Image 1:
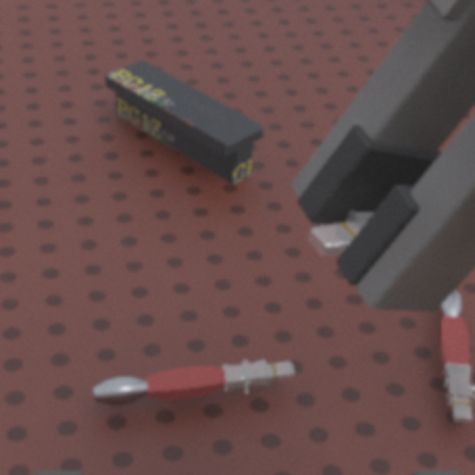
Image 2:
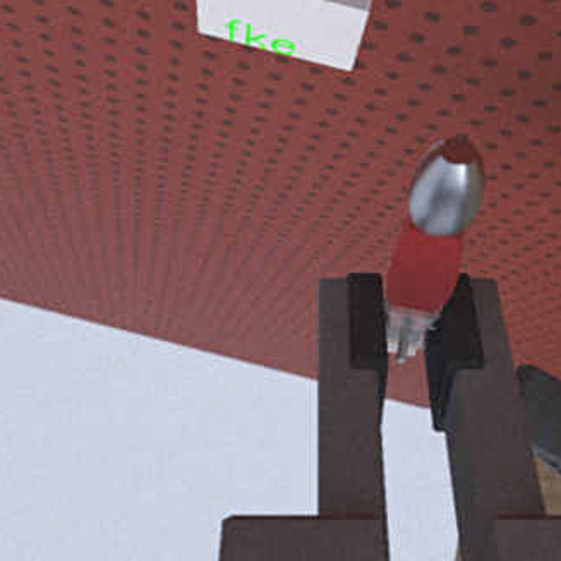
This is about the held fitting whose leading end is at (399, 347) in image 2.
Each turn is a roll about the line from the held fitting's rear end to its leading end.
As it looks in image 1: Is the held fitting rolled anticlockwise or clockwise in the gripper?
Anticlockwise
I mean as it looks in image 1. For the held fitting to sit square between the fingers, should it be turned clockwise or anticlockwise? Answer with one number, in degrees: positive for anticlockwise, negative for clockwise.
-12
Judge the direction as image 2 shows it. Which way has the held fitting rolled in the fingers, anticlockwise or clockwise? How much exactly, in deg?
12° clockwise
